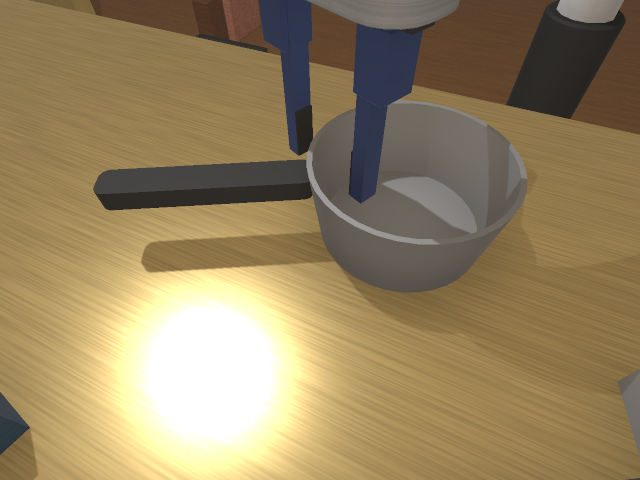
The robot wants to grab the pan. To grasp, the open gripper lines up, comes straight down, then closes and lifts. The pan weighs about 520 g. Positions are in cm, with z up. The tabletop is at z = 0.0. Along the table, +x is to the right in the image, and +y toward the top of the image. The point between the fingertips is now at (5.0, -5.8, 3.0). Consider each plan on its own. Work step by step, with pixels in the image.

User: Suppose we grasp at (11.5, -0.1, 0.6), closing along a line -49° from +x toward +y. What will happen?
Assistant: Open fingertips: (381, 132) and (428, 161)
Their height above the table: 0.6 cm
Way in: a finger hits the pan at (438, 106).
Answer: A finger hits the pan on the way in.

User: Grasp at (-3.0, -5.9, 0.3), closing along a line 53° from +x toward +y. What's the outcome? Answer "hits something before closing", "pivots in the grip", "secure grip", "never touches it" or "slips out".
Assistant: Open fingertips: (202, 219) and (251, 179)
Their height above the table: 0.3 cm
Way in: a finger hits the pan at (186, 168).
Answer: hits something before closing

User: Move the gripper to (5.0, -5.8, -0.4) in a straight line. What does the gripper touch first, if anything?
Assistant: Path of the gripper's tip: (330, 170) to (329, 202)
Height above the table: 3.0 cm to -0.4 cm
After 2.7 cm, a finger hits the pan at (361, 211).
Answer: The pan
